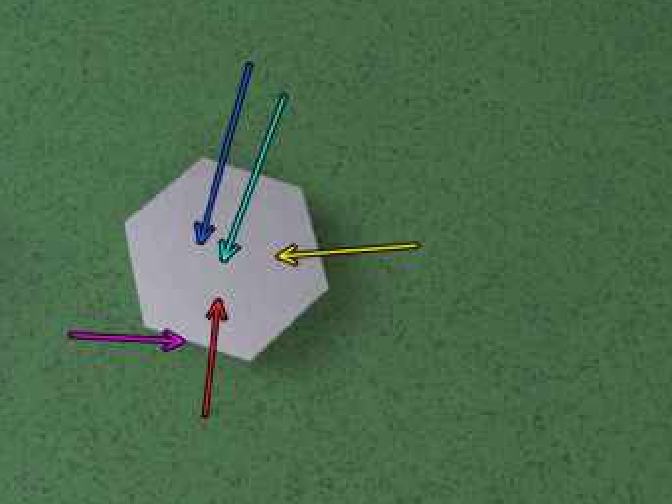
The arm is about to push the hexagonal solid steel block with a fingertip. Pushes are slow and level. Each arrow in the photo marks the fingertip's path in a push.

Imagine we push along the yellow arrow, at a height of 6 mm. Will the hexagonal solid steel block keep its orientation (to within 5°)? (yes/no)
yes
